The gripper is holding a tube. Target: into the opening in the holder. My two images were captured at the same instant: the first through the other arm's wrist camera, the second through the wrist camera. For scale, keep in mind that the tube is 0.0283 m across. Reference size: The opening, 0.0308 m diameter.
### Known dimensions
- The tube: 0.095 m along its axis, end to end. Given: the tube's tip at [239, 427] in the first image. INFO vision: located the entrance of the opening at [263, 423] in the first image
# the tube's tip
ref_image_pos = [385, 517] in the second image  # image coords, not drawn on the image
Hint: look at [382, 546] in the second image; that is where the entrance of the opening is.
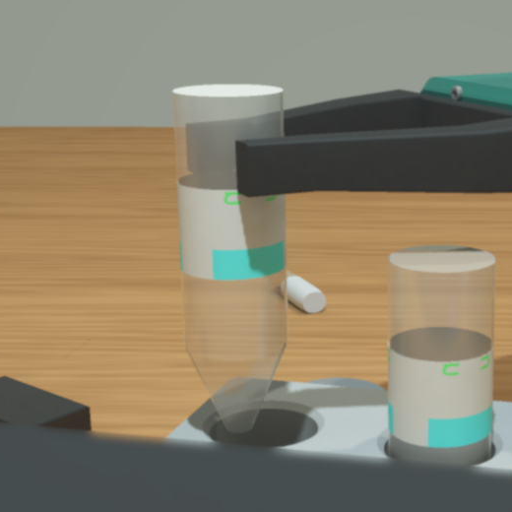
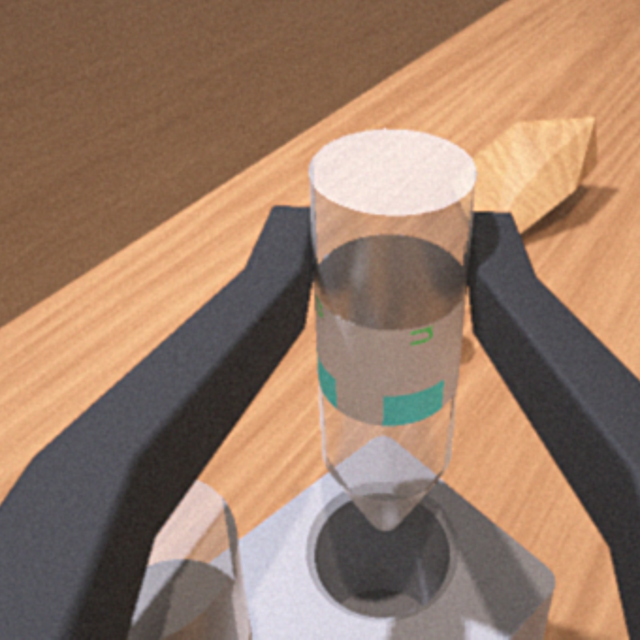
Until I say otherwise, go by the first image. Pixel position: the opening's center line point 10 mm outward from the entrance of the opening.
[262, 390]
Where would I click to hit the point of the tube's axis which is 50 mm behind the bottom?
[233, 255]
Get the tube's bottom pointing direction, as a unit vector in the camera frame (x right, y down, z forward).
[-0.01, 0.97, 0.25]
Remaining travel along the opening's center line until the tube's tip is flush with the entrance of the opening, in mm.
0.2 mm
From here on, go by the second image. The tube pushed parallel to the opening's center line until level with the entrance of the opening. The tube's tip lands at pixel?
[385, 517]
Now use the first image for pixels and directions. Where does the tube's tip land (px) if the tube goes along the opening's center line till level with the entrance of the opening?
[239, 428]
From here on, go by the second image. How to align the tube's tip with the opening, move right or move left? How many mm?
Left, 0.5 mm
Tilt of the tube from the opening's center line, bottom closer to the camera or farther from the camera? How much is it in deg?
0 degrees
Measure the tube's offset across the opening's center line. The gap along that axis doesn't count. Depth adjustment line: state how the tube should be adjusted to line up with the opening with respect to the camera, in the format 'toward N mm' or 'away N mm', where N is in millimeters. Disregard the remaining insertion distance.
toward 7.3 mm
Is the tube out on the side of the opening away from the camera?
Yes
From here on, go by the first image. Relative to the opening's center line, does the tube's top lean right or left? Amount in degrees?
0 degrees
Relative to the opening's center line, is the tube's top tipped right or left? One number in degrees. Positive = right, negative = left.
0
